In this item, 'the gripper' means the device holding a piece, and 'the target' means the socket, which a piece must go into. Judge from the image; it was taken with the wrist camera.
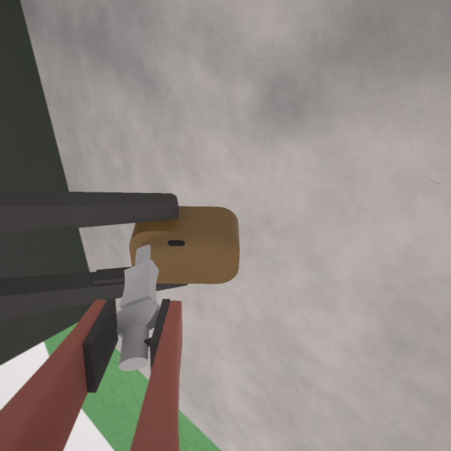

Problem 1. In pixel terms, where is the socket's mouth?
(176, 243)

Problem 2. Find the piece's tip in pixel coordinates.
(143, 248)

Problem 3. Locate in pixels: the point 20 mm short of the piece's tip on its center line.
(139, 289)

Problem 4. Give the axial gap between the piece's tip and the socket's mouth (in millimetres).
2.8 mm

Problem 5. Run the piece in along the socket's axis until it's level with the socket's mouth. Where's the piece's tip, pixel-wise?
(145, 243)

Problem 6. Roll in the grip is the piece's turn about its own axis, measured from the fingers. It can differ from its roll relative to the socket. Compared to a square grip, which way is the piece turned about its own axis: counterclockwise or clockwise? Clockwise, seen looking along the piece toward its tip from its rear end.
counterclockwise

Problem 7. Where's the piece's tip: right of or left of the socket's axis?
left

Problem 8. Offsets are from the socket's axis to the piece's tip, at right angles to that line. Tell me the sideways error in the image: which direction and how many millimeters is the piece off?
Left, 10.9 mm

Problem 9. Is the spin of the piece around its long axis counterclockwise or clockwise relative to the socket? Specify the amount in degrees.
counterclockwise, 23°

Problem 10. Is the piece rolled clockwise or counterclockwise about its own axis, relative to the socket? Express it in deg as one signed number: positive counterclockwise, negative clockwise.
23

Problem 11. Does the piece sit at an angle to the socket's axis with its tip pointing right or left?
left

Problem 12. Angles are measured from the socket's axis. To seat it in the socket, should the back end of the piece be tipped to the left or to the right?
left

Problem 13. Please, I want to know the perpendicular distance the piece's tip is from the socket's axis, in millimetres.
11.2 mm
